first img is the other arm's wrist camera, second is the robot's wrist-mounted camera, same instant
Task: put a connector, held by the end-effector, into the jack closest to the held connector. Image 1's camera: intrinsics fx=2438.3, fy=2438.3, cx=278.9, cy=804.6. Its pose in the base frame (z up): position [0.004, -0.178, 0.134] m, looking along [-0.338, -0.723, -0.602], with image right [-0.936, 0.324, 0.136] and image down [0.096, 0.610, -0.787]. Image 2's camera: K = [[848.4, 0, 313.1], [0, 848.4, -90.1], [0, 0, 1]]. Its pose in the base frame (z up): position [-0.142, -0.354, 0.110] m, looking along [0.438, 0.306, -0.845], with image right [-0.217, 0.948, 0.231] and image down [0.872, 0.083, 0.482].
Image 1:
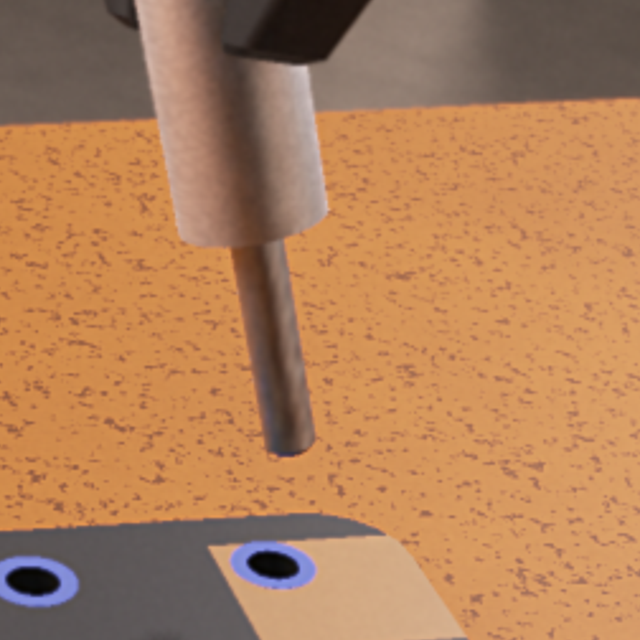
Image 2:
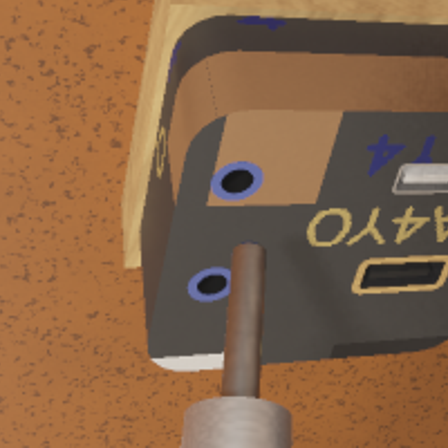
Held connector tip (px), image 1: (291, 449)
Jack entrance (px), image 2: (237, 181)

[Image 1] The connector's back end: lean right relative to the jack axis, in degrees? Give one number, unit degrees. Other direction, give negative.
-17

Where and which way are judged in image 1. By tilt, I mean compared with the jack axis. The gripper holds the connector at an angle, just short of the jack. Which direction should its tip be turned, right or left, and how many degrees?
Left, 17 degrees
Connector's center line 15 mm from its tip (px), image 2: (240, 385)
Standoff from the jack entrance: 10 mm
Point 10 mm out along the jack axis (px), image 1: (291, 453)
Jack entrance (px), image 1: (273, 565)
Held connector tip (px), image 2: (250, 247)

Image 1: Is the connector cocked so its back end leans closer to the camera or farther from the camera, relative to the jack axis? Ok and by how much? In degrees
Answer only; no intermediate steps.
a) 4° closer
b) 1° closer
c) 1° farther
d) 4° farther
d
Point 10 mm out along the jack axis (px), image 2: (250, 245)
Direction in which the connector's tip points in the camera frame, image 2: [0.01, -0.65, 0.76]
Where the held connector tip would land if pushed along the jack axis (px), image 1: (273, 564)
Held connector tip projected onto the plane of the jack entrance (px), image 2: (236, 180)

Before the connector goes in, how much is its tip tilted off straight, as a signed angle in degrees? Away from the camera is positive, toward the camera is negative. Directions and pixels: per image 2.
-10°

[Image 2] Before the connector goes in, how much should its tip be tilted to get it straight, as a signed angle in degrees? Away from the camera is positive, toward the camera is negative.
+10°
